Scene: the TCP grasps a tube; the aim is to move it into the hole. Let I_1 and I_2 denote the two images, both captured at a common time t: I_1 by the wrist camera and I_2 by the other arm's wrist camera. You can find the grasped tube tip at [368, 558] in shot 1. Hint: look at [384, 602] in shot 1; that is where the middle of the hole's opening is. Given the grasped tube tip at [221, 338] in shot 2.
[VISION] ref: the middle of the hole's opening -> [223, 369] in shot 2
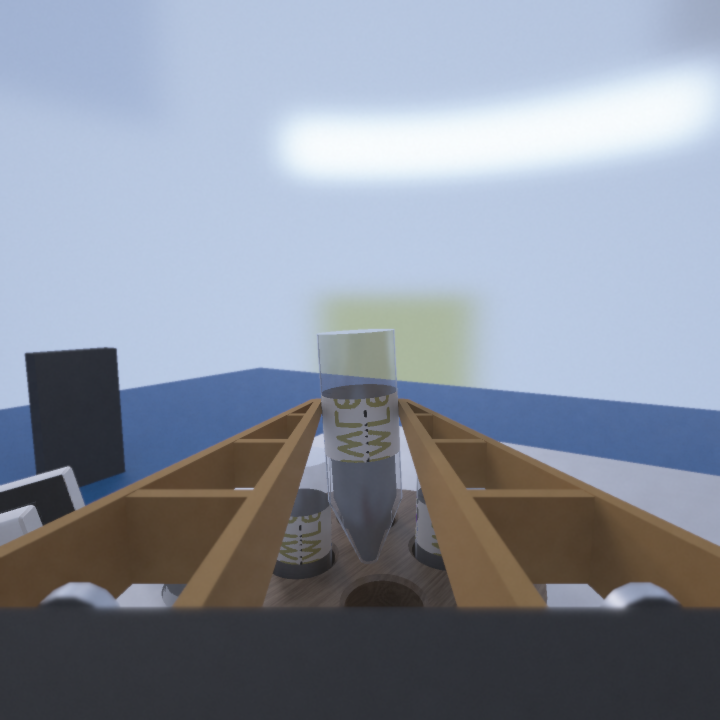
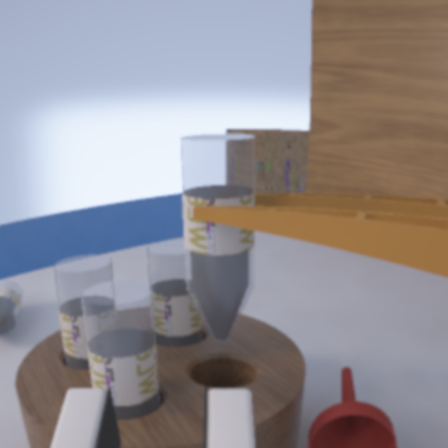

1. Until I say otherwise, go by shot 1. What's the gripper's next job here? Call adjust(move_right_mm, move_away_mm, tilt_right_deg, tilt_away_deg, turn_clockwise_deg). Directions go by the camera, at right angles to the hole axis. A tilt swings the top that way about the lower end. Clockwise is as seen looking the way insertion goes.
adjust(6.1, 1.3, 3, 0, 0)

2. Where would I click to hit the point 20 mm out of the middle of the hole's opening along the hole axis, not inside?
[384, 555]

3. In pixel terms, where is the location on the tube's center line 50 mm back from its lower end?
[361, 433]

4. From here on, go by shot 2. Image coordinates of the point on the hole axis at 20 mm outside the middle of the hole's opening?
[223, 331]

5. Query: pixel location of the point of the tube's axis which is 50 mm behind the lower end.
[219, 230]

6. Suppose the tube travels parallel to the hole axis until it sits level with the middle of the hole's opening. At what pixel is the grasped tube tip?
[221, 376]

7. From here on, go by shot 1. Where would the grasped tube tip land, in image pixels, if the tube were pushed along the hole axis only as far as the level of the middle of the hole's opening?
[368, 604]

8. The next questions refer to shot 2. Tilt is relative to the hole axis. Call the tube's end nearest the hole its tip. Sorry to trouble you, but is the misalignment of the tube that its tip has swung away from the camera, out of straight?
Yes

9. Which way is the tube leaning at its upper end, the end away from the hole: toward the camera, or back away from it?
Toward the camera
